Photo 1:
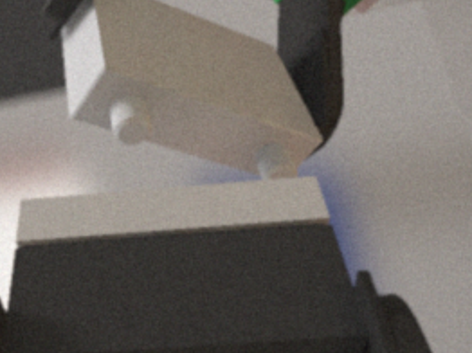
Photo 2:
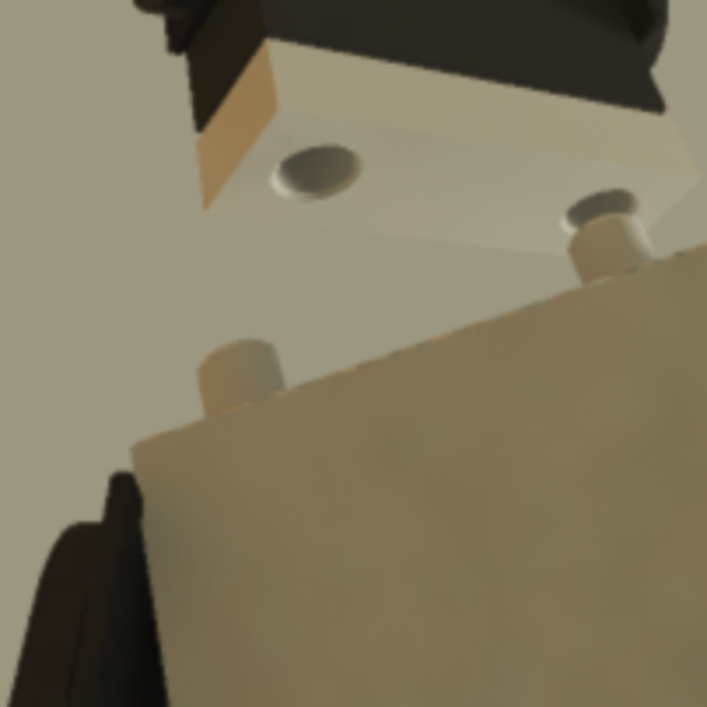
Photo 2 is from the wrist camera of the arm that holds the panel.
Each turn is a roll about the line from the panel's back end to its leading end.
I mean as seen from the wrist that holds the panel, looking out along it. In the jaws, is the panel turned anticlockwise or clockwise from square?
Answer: clockwise

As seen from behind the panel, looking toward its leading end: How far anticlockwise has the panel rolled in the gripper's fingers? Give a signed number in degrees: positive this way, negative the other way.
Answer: -2

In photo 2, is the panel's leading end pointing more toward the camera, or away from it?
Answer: away

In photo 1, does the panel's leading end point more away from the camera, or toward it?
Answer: toward
